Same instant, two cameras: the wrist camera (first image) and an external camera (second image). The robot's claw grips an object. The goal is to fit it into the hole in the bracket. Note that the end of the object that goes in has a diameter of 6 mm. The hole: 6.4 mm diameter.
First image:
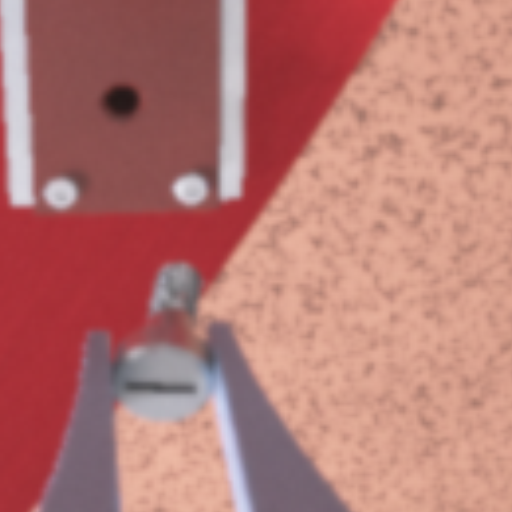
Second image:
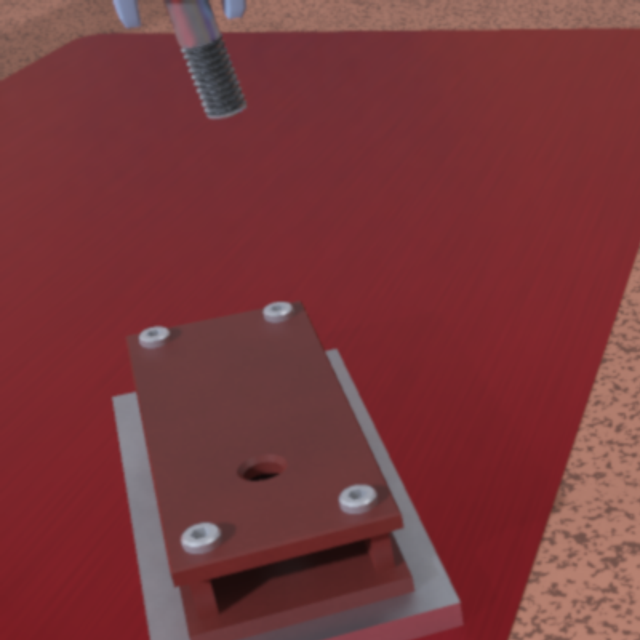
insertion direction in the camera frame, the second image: [0.05, 0.84, 0.55]
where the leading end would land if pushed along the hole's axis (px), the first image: (159, 105)
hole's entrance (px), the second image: (262, 467)

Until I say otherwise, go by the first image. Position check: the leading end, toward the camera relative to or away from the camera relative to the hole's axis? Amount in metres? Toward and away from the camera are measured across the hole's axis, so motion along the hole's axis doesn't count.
away, 0.001 m

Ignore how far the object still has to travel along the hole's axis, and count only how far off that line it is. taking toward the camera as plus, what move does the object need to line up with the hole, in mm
+1 mm
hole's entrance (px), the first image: (123, 102)

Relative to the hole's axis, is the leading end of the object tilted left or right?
right

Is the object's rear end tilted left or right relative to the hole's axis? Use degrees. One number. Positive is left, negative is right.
8
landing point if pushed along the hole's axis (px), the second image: (302, 460)
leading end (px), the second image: (227, 111)
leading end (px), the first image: (179, 280)
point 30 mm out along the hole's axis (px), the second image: (223, 302)
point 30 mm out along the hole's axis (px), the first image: (125, 177)

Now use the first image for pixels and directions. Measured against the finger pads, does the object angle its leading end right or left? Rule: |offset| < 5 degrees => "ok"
right

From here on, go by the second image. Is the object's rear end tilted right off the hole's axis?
no
